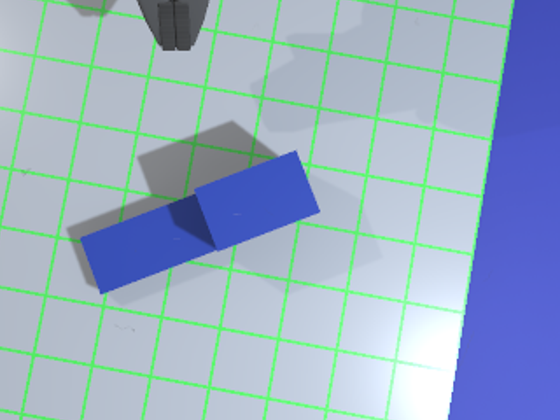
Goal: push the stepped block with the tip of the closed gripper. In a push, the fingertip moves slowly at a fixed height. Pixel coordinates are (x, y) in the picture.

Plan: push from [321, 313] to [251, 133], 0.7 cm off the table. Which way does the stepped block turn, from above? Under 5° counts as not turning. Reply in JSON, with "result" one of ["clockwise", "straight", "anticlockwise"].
{"result": "anticlockwise"}
